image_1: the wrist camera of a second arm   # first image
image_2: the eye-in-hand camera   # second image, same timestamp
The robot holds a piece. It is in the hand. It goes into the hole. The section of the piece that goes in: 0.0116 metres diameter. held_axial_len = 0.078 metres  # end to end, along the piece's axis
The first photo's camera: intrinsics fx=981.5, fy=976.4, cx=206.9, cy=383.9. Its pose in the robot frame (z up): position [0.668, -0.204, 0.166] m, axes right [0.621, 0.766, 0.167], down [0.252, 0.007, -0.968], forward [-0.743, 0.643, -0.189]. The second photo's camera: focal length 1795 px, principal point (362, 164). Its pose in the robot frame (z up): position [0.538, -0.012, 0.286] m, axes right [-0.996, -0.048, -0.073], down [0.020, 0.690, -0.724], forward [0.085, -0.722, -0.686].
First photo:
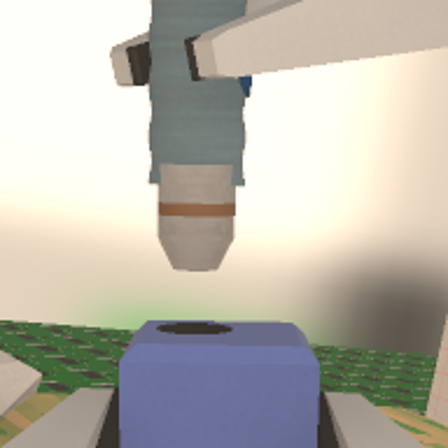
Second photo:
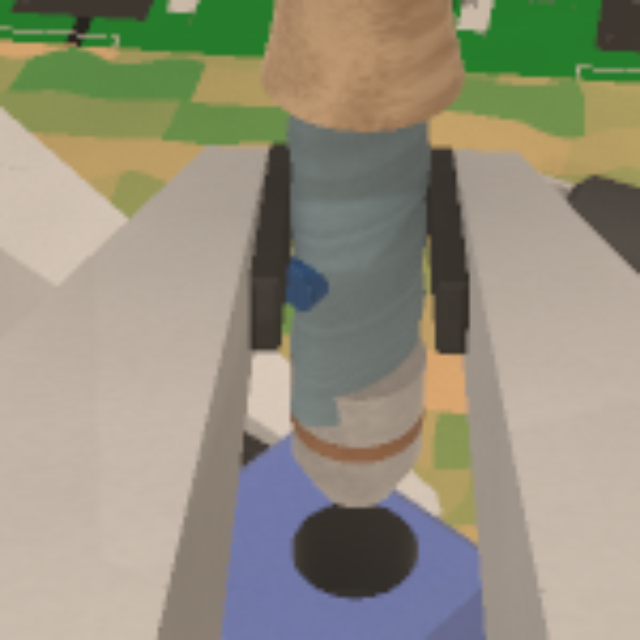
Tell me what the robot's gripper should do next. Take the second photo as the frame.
It's lined up and straight, so push it straight in.
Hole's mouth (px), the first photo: (194, 328)
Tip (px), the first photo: (195, 269)
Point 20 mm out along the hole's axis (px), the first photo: (196, 196)
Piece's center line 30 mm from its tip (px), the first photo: (198, 62)
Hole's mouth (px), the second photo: (355, 548)
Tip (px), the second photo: (356, 480)
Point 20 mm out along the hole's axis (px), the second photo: (357, 392)
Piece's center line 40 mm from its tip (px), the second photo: (362, 116)
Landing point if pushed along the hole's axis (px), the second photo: (355, 548)
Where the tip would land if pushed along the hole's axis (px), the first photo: (194, 328)
